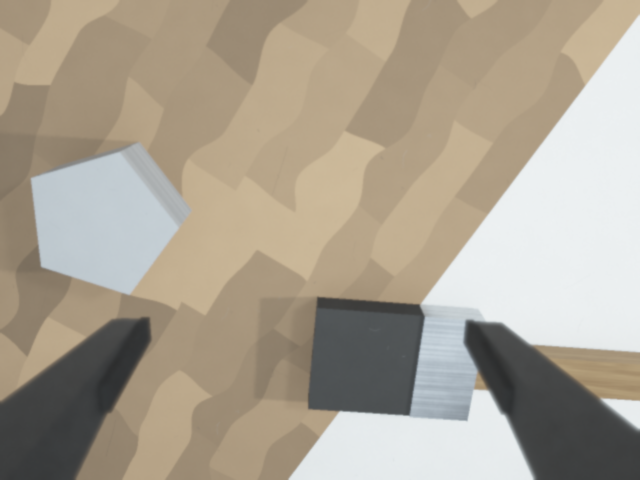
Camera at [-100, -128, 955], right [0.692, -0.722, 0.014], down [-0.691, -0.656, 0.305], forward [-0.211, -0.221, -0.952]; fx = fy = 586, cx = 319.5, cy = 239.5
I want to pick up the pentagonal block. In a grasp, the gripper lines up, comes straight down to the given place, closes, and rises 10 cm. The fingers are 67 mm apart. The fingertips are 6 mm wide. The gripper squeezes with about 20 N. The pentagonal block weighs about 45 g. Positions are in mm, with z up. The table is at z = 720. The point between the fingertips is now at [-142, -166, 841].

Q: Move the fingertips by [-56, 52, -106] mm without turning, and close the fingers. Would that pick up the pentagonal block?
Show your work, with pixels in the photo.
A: Open fingertips: [26, 215] and [199, 217]
Their height above the table: 14 mm
Way in: clear.
The fingers overlap it by 11 mm from their tips.
Width at the pads: 51 mm
Once gripped, the pads press on it head-on.
Weight: about 45 g
Center of mass: [111, 216], 3 mm horizontally from the middle of where it's gripped
The pads can hold that.
Answer: Yes
